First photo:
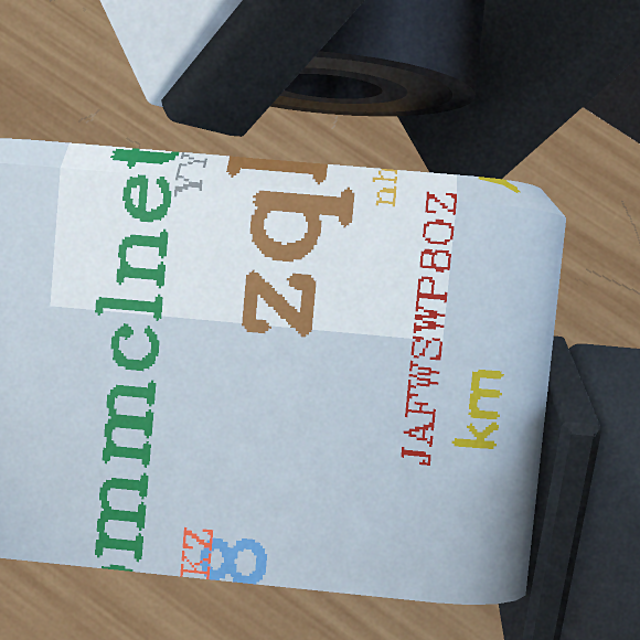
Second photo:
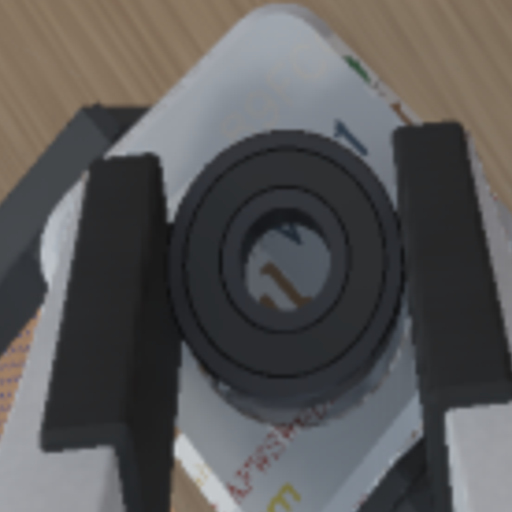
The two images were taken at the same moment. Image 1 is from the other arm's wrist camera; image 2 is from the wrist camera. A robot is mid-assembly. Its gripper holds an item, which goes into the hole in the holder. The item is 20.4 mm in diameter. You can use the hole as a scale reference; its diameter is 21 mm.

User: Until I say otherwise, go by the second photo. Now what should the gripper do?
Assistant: It's lined up and straight, so guide it straight in.
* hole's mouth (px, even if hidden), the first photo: (318, 191)
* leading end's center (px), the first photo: (326, 86)
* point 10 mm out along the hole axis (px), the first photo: (332, 45)
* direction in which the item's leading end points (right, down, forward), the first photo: [-0.09, 0.99, 0.07]
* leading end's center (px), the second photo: (289, 273)
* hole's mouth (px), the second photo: (296, 287)
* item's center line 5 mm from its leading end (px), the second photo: (286, 262)
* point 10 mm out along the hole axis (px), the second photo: (289, 268)
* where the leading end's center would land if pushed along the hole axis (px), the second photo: (294, 286)
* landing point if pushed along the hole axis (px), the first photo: (316, 191)
